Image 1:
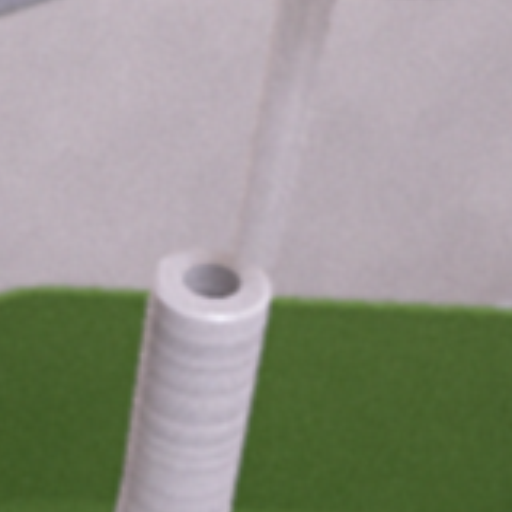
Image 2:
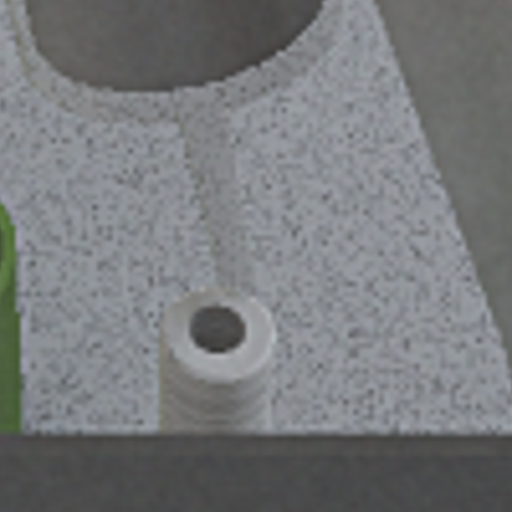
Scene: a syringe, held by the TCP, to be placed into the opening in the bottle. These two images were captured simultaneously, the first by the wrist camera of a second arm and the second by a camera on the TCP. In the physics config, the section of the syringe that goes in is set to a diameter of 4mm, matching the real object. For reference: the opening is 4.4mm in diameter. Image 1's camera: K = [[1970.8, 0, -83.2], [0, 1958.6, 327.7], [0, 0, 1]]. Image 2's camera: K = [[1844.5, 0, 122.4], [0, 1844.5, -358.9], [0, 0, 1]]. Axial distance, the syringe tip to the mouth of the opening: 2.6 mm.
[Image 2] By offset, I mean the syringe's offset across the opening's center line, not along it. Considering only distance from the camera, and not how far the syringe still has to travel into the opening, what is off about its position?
It is too far from the camera
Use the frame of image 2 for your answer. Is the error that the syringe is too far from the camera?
Yes
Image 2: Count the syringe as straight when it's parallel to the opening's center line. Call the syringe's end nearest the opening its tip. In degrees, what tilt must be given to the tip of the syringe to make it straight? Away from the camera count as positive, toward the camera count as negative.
+8.0°
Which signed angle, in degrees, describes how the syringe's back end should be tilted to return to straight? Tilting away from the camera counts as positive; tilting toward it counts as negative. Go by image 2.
-8.0°
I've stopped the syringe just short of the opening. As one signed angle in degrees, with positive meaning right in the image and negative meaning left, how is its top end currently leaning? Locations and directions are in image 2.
-12.0°
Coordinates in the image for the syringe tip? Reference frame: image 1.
(252, 261)
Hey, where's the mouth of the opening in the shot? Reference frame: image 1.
(211, 281)
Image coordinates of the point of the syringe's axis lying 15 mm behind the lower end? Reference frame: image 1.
(292, 66)
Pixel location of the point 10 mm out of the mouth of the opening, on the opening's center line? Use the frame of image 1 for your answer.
(230, 170)
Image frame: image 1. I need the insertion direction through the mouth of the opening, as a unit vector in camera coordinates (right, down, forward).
[-0.04, 0.78, 0.63]
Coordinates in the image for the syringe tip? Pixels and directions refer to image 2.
(240, 284)
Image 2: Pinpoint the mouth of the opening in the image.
(217, 329)
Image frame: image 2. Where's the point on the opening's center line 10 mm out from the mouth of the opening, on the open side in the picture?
(221, 235)
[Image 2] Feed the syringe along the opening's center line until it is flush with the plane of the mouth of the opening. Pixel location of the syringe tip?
(239, 307)
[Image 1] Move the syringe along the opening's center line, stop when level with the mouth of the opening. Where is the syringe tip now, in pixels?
(247, 289)
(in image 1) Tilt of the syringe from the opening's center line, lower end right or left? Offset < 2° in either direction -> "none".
none
